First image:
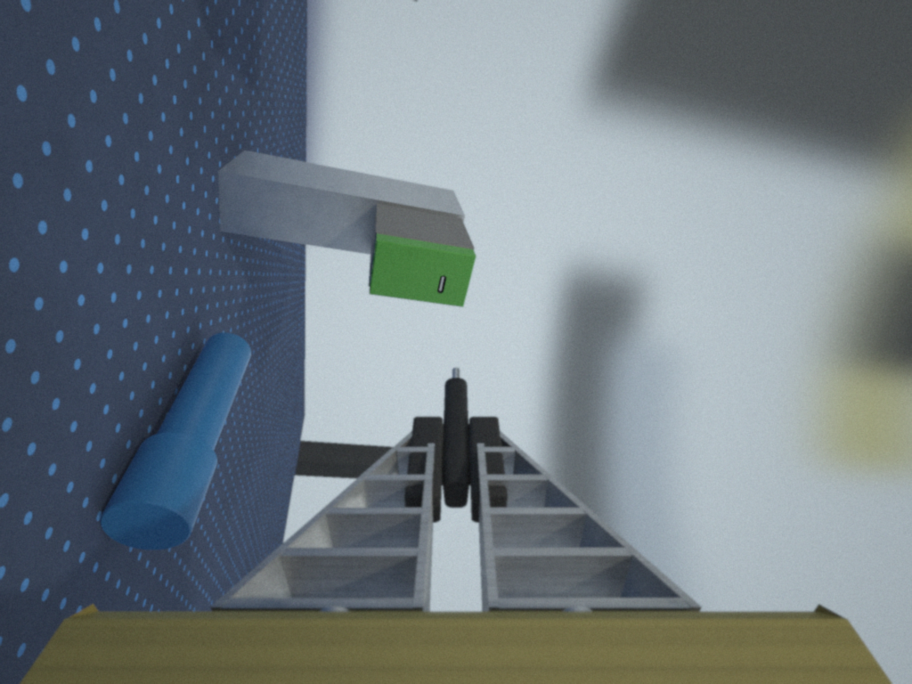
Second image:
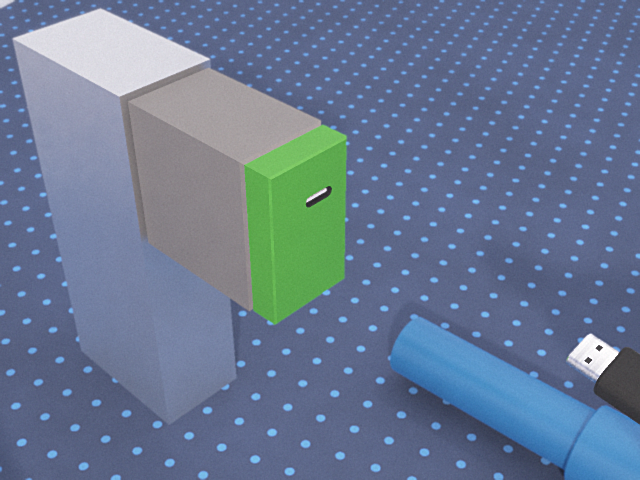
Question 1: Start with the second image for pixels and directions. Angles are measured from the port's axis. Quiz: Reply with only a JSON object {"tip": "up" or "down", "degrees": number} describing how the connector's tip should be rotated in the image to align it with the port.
{"tip": "down", "degrees": 5}
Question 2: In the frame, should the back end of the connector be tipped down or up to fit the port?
up
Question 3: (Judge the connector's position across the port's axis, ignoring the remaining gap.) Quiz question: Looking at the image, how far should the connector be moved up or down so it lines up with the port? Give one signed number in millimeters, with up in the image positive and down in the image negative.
+2.0 mm
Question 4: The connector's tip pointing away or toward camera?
toward
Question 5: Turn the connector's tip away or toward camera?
away
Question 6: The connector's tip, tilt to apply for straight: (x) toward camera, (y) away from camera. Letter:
y
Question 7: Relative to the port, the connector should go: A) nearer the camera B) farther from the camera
A
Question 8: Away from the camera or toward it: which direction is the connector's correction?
Toward the camera.
